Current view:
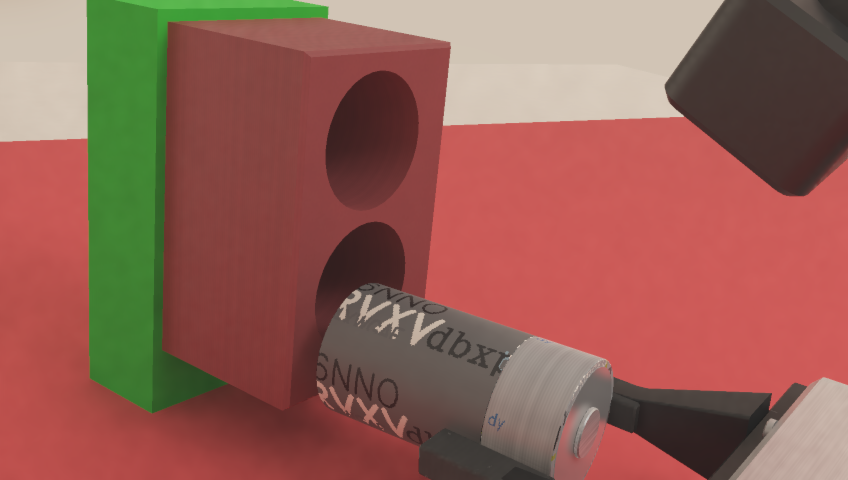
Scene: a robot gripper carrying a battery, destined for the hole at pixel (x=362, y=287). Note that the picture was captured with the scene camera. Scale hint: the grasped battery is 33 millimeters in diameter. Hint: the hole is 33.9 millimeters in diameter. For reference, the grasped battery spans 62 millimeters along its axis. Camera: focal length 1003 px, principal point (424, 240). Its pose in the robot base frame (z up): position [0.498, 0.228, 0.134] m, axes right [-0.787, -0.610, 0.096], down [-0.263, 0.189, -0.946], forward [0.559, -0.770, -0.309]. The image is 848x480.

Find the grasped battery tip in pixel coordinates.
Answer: (356, 346)
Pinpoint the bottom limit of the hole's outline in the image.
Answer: (336, 350)
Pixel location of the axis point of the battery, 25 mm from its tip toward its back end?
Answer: (443, 379)
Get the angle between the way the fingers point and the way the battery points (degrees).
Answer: 6
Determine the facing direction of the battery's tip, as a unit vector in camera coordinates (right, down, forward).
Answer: [-0.85, -0.25, 0.47]
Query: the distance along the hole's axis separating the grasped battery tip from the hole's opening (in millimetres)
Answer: 4
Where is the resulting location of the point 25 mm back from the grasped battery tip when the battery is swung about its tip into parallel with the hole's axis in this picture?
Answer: (436, 381)
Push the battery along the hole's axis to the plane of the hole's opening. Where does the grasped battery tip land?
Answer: (343, 341)
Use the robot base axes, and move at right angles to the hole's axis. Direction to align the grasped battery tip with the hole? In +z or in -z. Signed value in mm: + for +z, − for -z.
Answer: 13
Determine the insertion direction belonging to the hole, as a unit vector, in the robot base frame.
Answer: [1.00, 0.00, 0.00]
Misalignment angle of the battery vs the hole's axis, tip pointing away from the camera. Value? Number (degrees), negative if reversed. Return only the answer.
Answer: -6
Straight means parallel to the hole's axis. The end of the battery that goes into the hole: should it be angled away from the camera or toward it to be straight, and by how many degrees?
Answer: Away from the camera, 6°
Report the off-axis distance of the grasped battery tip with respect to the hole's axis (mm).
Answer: 14
